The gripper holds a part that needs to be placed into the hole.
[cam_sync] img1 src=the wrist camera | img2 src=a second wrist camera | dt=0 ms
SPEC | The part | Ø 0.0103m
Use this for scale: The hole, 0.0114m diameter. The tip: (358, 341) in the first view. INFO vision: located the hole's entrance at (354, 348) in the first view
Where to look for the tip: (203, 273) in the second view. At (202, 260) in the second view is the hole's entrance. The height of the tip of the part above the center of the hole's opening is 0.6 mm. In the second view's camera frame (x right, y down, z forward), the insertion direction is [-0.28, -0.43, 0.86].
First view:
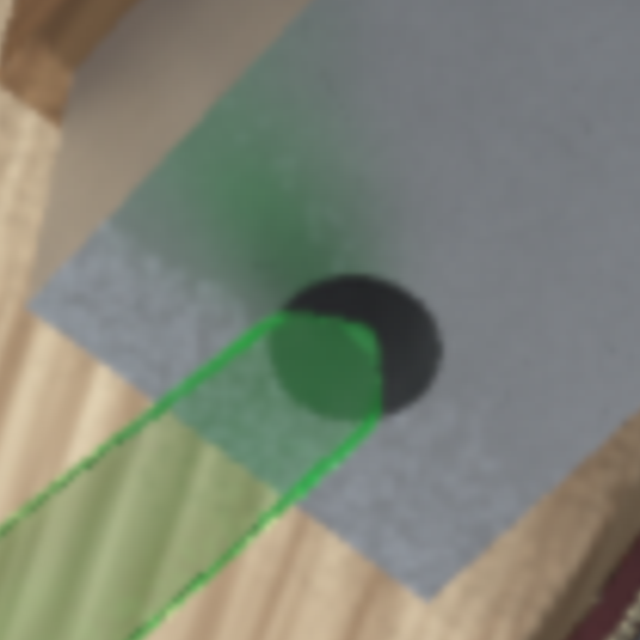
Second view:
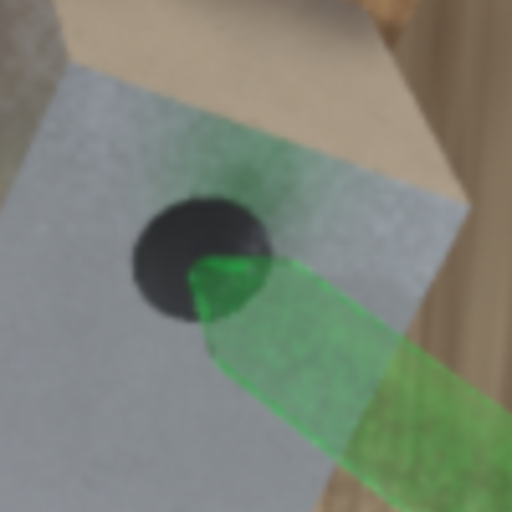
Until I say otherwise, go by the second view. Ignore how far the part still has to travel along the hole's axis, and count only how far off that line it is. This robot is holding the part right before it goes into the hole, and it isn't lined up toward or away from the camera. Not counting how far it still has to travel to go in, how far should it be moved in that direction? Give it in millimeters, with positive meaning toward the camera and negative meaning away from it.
+0.9 mm
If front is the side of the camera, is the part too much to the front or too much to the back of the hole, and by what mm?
Too much to the back, 0.9 mm.
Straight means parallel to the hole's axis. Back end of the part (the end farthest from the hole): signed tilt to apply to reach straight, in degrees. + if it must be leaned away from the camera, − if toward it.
-6°
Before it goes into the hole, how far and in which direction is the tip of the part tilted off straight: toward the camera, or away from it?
6° toward the camera
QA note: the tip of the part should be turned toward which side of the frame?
Right
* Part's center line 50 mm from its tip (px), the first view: (30, 615)
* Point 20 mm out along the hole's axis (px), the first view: (354, 485)
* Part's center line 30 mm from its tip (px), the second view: (410, 429)
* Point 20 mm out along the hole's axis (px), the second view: (241, 378)
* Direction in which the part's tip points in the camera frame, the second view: [-0.62, -0.37, 0.70]
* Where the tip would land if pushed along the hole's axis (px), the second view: (202, 270)
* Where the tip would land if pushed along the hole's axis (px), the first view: (358, 337)
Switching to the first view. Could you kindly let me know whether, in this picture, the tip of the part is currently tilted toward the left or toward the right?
The tip is tilted toward the right.
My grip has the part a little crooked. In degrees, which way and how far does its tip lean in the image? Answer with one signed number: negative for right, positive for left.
-21°
